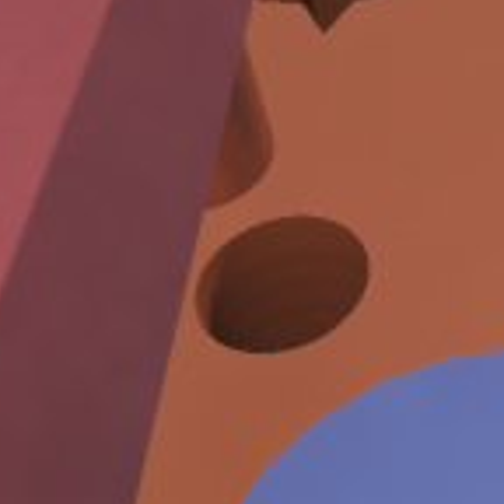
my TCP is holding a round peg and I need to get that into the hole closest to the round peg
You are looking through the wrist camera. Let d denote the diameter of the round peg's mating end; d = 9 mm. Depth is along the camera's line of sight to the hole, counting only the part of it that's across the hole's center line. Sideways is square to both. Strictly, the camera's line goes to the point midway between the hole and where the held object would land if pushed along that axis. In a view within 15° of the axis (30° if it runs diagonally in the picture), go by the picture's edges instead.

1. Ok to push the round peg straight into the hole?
Not yet. Move the round peg 2 mm right and 3 mm away from the camera. Then guide it straight in.
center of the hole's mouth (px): (282, 283)
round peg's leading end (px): (203, 158)
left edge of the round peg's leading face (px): (133, 182)
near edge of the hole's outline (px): (302, 346)
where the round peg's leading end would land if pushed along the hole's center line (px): (258, 326)
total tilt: 0 deg
